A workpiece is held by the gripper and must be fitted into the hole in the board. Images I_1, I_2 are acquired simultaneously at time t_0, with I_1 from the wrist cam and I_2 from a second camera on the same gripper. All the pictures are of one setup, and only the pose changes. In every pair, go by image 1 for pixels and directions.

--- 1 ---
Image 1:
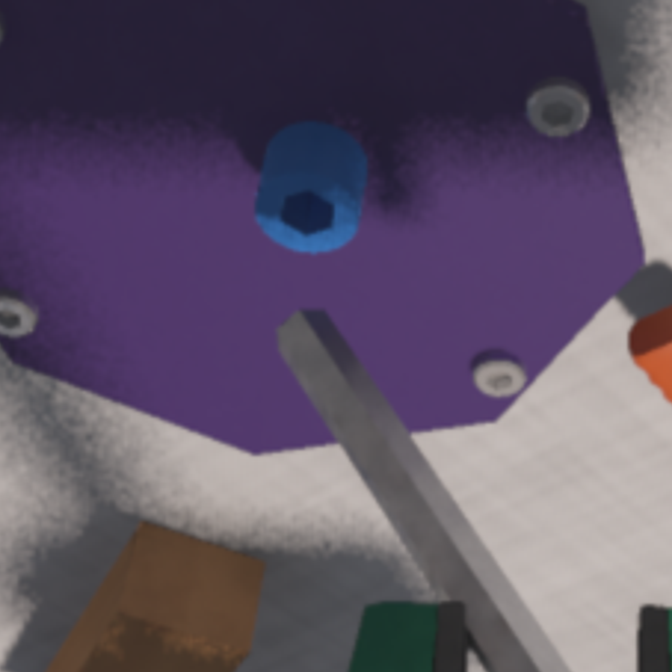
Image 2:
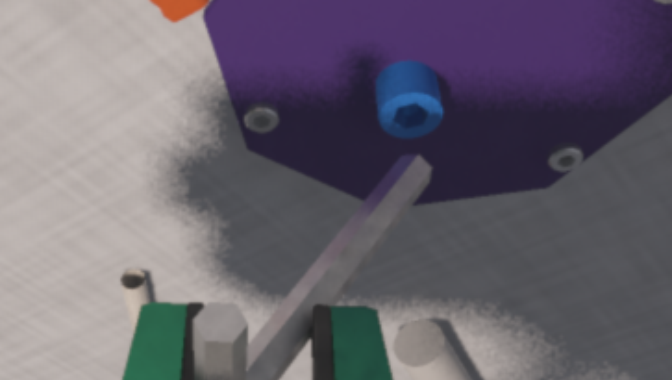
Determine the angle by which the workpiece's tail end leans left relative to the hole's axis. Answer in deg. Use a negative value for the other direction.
-33

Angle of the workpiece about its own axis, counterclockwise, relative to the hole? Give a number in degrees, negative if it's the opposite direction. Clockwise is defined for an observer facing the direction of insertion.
9
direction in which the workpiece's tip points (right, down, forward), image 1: [-0.51, -0.67, 0.54]

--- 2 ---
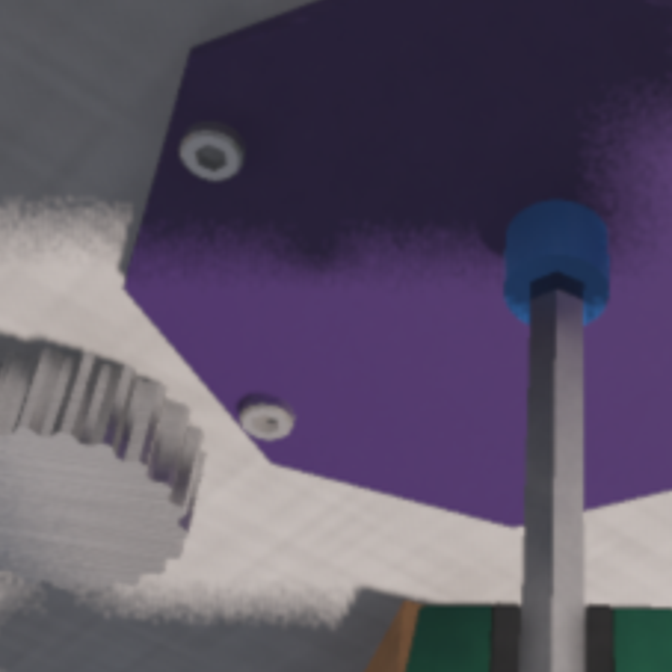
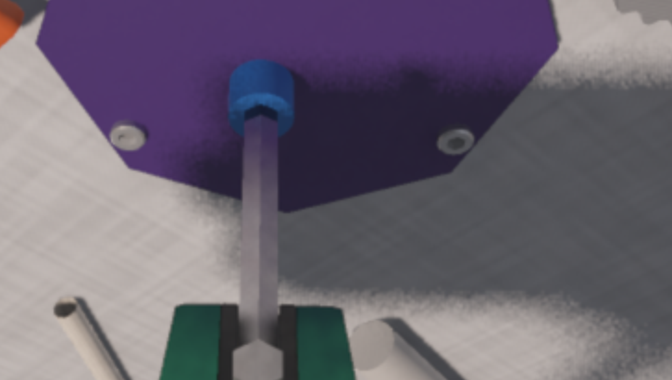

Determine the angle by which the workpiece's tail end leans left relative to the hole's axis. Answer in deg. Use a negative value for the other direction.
0

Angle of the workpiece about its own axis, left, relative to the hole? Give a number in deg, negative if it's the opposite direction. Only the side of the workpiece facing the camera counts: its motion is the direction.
0
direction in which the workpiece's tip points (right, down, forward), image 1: [0.03, -0.73, 0.68]

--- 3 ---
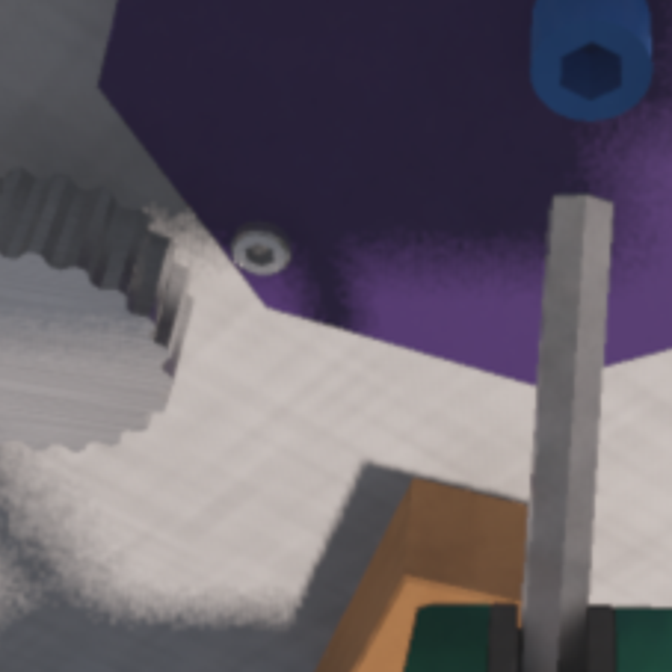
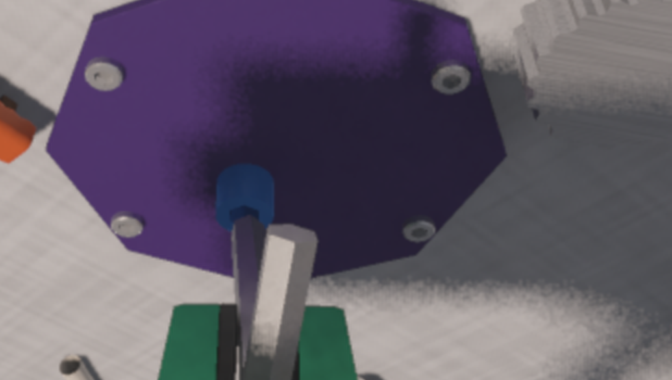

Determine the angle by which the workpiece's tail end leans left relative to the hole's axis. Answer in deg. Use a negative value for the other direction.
4

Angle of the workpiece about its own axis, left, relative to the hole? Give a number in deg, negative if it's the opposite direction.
-9
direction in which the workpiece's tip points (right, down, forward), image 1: [0.07, -0.98, 0.19]

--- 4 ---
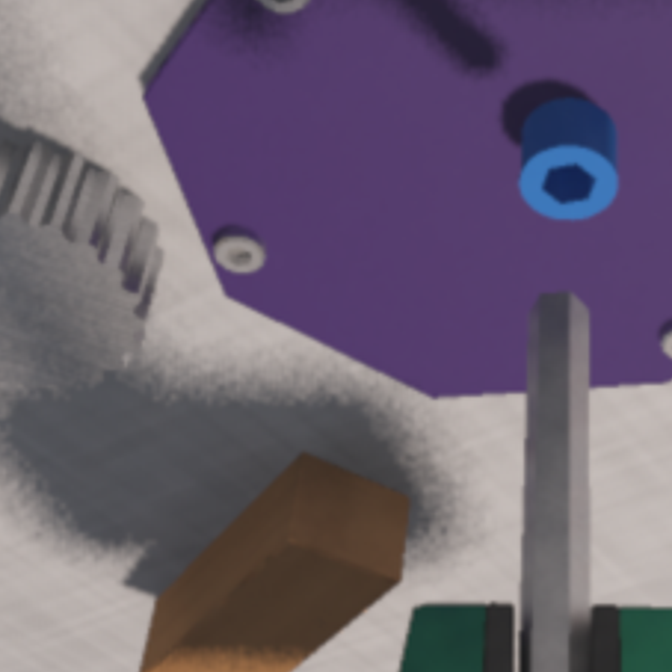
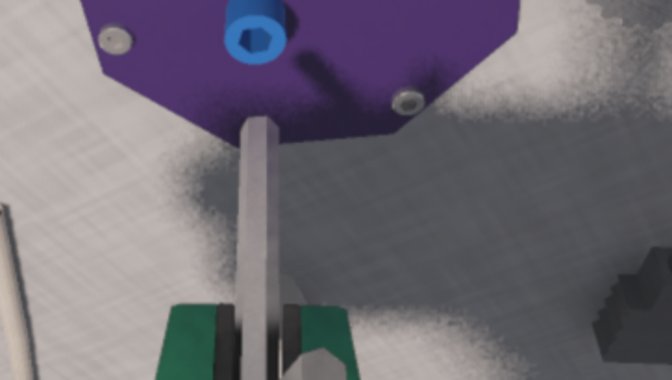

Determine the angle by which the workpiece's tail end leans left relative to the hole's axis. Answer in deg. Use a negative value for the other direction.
0

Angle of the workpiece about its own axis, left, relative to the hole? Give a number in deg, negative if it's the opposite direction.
-7
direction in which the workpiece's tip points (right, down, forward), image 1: [0.03, -0.73, 0.68]
